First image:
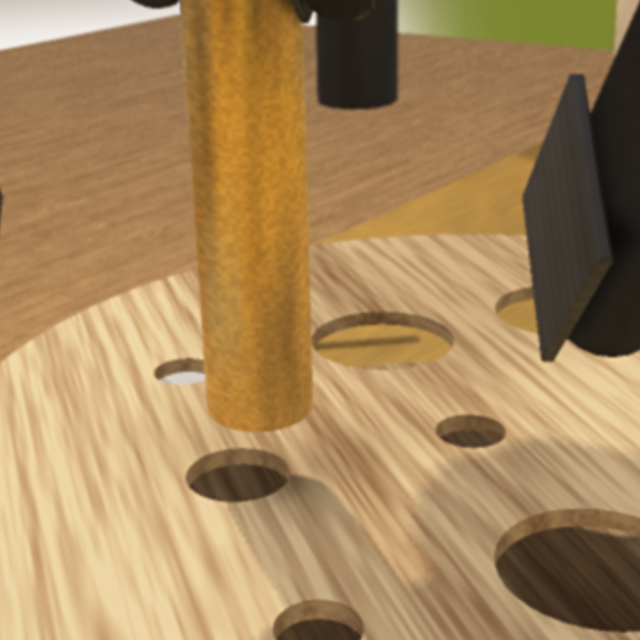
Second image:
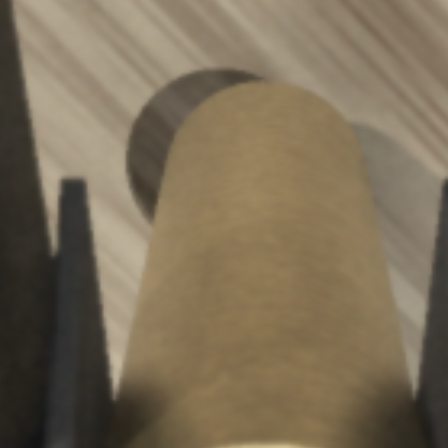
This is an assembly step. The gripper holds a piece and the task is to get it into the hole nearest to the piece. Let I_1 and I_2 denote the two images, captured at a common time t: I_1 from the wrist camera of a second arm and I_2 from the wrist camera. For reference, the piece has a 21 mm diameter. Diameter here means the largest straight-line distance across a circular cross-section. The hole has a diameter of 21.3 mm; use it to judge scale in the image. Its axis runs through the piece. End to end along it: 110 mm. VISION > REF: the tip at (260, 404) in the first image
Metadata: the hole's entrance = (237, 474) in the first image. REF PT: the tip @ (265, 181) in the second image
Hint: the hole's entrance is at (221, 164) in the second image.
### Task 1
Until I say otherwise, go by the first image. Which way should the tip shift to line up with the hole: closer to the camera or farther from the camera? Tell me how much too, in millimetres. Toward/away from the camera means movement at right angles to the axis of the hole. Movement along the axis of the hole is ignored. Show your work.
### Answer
Tip at (260, 404), hole at (237, 474)
Gap along the axis ≈ 16.5 mm
Pushed straight in, it lands at (263, 477)
Its miss has a component of 4.9 px closer to the camera
Scale that way ≈ 2.55 px/mm
Offset = 4.9 / 2.55 = 1.9 mm
Answer: 1.9 mm farther

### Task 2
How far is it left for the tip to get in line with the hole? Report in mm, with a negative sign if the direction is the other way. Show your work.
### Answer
Tip at (260, 404), hole at (237, 474)
Gap along the axis ≈ 16.5 mm
Pushed straight in, it lands at (263, 477)
Its miss has a component of 25.7 px right
Scale that way ≈ 4.93 px/mm
Offset = 25.7 / 4.93 = 5.2 mm
Answer: 5.2

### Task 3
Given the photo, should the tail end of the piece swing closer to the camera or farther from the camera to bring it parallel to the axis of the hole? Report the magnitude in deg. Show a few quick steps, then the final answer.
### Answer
Tip at (260, 404)
50 mm back along its center line: (248, 162)
If it were straight, that would be at (247, 158)
The difference has a component of 3.6 px closer to the camera
At about 1.45 px/mm, that's 3.6 / 1.45 = 2.5 mm
Its tail end leans asin(2.5 / 50) = 3° that way, so its tip points farther from the camera
Answer: 3 degrees farther
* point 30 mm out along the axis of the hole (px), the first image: (229, 339)
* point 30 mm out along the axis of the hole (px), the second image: (206, 216)
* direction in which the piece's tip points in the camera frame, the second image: [0.00, -0.37, 0.93]
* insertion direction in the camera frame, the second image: [0.03, -0.33, 0.94]
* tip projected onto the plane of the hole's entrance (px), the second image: (270, 155)
